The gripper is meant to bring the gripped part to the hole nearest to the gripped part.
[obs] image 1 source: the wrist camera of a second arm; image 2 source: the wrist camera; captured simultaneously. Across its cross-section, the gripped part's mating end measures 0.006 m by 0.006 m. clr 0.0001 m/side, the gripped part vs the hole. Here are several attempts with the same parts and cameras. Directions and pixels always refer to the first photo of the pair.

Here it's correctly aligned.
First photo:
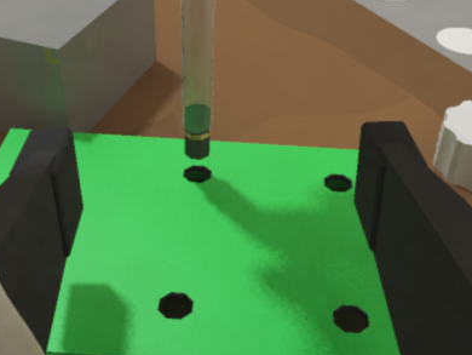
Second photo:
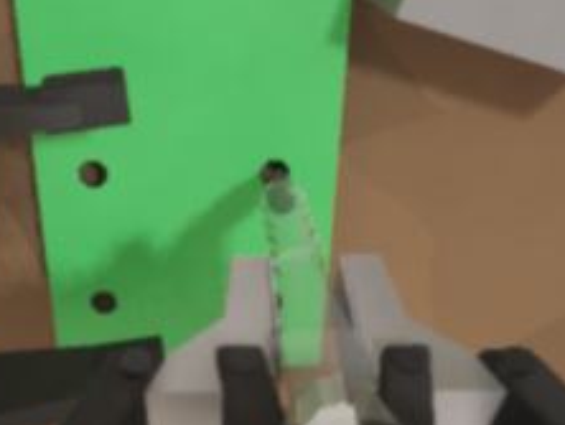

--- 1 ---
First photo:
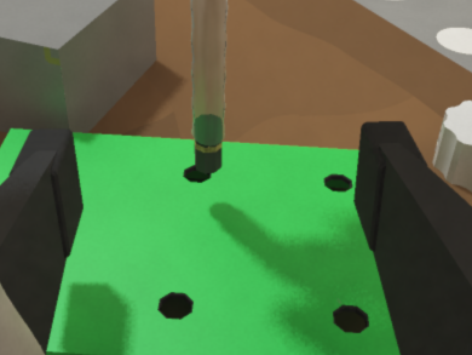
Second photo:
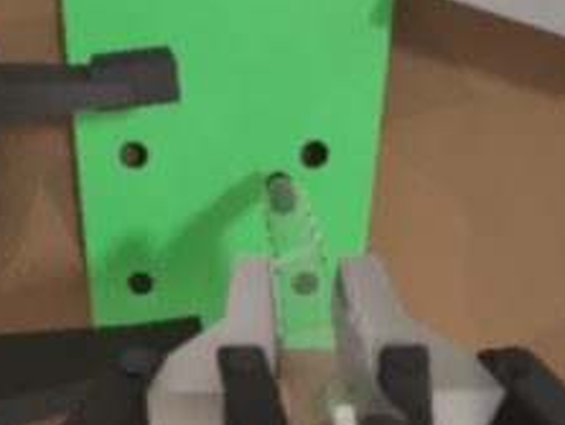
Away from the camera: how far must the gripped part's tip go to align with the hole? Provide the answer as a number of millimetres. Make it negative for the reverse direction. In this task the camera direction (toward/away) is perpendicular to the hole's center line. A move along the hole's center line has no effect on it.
9.4
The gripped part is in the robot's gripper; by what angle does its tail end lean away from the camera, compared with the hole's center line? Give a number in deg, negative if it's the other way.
1
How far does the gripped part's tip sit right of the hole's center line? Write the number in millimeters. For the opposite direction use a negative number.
2.6
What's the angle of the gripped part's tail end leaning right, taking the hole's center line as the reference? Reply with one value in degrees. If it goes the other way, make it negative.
0

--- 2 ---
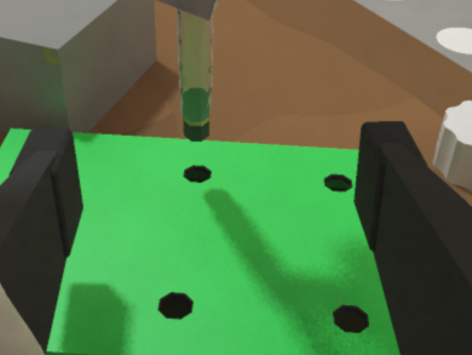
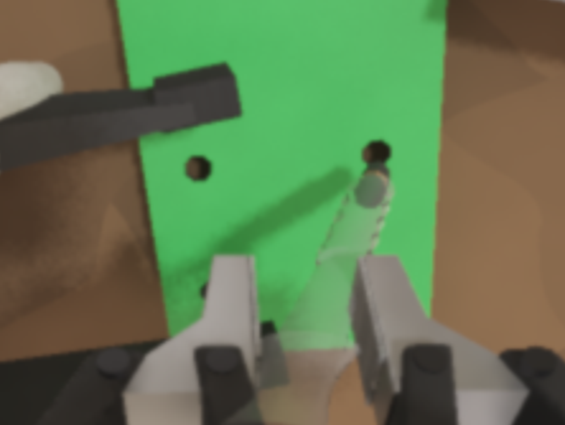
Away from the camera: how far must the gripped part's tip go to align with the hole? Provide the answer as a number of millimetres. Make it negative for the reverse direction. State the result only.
1.9
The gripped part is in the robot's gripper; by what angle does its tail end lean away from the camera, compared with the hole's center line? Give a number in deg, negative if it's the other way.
-17
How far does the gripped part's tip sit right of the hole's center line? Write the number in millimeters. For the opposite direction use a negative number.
-0.2
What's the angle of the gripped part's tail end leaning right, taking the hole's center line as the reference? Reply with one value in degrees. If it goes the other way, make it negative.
0

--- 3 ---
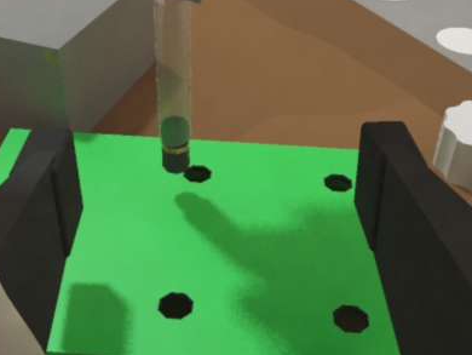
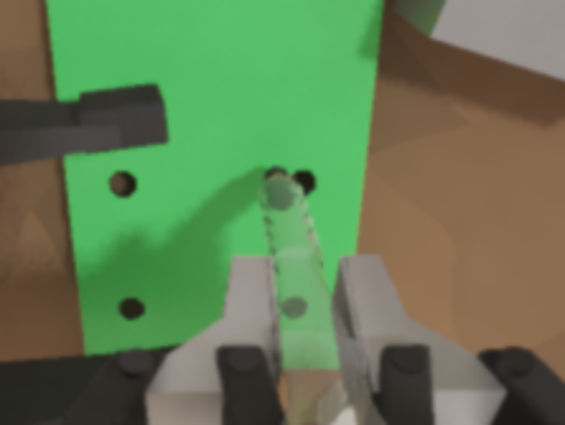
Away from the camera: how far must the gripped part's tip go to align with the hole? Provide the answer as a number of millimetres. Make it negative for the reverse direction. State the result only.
6.5
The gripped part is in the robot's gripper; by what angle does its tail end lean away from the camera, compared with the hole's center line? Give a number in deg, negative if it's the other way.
0
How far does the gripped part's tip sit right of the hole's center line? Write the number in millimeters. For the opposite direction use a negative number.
-5.2
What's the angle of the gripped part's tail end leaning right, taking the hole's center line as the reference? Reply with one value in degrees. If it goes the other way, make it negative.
0

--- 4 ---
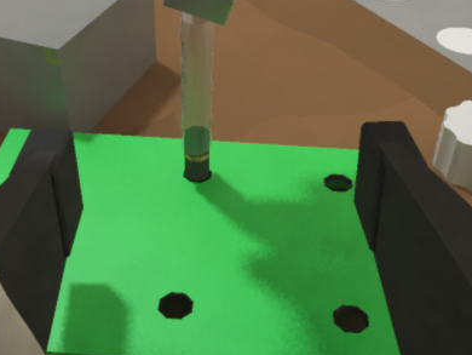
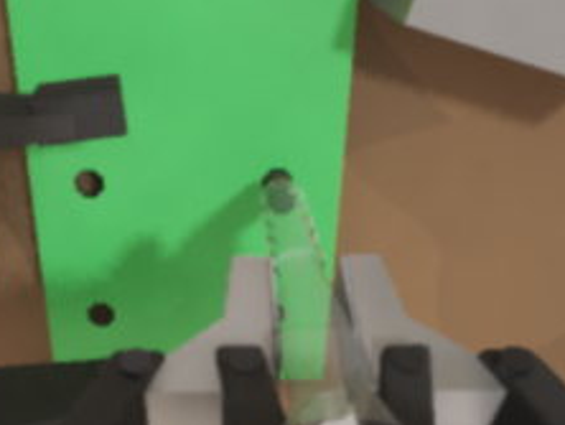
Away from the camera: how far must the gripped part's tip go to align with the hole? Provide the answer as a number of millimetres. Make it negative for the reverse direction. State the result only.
0.0
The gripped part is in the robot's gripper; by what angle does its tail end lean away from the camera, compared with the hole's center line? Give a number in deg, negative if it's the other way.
0
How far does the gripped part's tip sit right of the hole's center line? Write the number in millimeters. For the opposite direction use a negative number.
-0.1
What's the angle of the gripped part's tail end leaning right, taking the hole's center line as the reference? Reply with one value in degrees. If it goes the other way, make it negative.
0

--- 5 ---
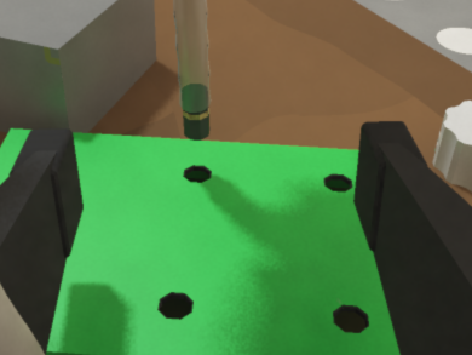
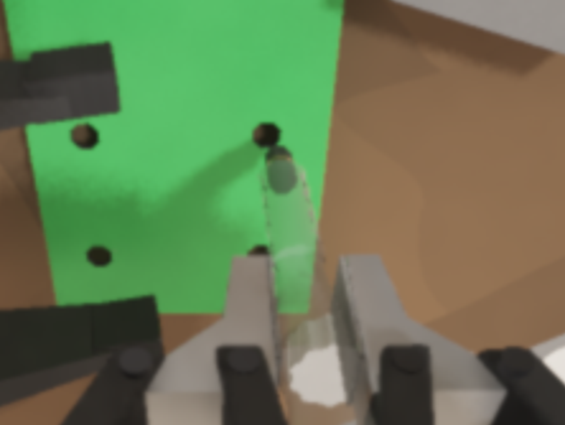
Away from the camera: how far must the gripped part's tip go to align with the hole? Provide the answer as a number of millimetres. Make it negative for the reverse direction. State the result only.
-1.7
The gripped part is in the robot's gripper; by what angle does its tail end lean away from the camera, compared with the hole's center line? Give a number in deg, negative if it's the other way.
0
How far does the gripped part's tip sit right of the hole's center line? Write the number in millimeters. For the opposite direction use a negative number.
-0.1
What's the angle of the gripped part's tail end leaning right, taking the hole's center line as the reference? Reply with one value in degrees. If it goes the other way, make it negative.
-3
